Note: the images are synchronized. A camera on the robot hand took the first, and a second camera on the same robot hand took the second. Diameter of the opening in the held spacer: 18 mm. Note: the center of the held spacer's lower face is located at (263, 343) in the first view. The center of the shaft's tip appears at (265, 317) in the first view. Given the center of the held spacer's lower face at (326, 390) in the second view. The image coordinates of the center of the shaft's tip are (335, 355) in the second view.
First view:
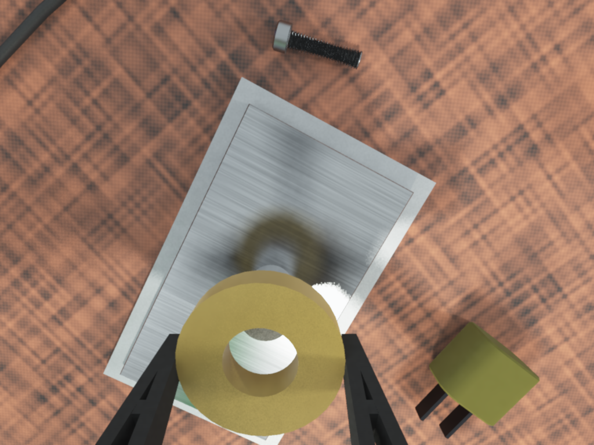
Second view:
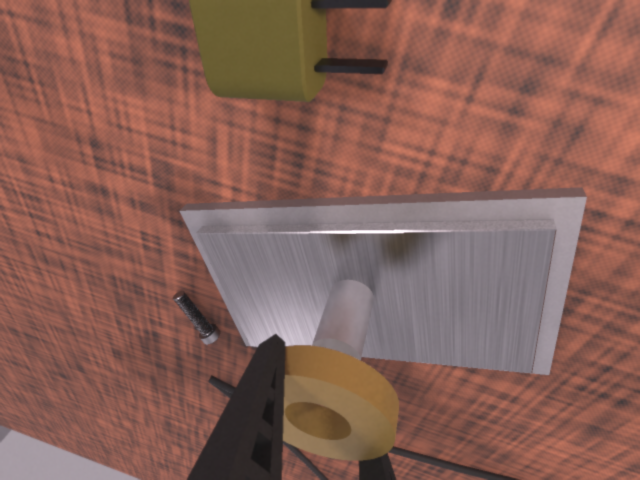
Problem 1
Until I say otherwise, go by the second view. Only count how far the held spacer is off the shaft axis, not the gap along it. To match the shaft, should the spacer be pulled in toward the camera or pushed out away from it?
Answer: Pushed out
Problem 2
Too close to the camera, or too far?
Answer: Too close.
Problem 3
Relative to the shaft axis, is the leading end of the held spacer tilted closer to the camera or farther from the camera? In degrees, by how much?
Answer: 0 degrees
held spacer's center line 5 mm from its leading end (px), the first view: (261, 353)
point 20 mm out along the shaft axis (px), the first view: (257, 355)
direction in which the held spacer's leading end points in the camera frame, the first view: [0.01, -0.20, 0.98]
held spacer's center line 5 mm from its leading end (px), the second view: (321, 407)
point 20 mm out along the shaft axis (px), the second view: (317, 417)
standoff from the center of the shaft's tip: 12.7 mm
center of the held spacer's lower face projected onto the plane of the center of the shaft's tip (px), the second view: (336, 353)
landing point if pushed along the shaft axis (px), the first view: (267, 320)
